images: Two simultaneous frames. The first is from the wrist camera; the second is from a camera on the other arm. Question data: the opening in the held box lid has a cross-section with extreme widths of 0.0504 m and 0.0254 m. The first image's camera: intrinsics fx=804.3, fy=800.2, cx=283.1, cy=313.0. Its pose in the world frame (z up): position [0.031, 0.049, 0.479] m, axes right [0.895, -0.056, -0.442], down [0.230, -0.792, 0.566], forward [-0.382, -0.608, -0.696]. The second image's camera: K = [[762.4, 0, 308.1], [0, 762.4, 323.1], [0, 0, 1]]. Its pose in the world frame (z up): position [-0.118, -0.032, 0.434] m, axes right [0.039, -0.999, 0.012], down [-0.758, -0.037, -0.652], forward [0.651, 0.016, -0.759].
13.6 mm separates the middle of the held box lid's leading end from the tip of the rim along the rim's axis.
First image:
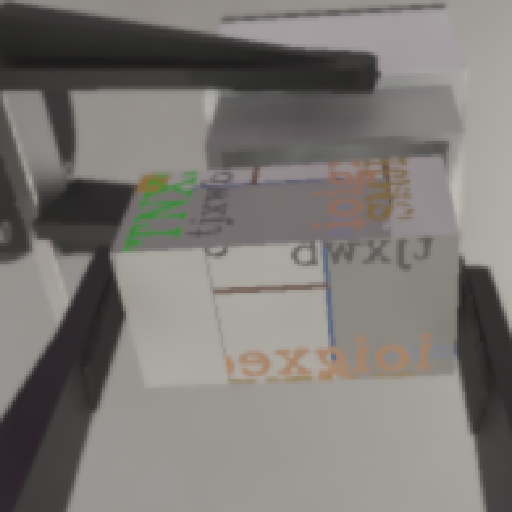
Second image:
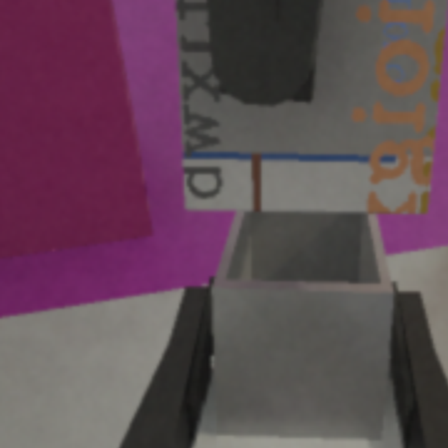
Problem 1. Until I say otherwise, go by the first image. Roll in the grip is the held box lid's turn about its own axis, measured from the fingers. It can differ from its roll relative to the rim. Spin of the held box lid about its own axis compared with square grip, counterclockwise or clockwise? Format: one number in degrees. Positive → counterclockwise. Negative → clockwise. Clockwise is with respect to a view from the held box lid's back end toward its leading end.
8

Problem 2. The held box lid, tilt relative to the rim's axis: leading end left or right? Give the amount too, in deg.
0 deg

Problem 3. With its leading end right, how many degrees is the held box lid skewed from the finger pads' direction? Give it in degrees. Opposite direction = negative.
1

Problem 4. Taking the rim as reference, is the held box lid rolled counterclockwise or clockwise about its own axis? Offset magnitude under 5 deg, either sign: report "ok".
ok
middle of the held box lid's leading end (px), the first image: (296, 231)
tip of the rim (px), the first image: (335, 195)
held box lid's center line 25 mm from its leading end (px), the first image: (290, 313)
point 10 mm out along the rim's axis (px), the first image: (335, 221)
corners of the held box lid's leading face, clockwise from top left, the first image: (142, 174), (442, 154), (439, 285), (170, 298)
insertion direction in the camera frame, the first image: [0.05, -0.61, 0.79]
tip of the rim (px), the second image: (305, 230)
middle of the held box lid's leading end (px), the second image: (305, 156)
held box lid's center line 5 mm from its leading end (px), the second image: (306, 121)
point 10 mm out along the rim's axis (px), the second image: (307, 168)
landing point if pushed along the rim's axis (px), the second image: (303, 245)
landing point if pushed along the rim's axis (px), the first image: (298, 195)

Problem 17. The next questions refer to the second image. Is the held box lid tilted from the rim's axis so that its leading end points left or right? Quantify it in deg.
0 deg
